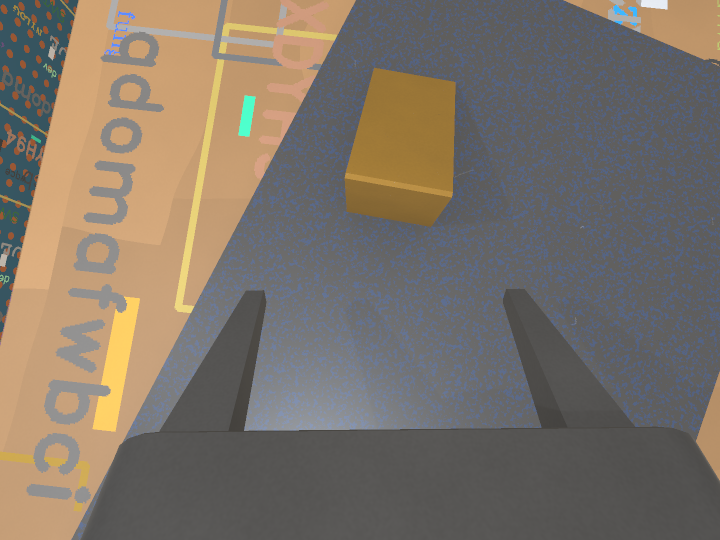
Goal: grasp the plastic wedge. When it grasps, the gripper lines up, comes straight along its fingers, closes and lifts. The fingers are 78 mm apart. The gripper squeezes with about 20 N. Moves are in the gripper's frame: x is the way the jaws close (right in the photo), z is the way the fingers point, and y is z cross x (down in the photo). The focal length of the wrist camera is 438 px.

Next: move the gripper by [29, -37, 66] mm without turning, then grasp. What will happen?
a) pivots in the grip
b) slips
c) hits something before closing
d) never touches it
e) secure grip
d

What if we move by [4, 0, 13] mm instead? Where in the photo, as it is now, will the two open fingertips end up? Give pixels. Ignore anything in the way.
[281, 269] and [505, 268]

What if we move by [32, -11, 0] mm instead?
[364, 269] and [615, 267]

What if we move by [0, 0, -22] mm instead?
[253, 350] and [524, 348]
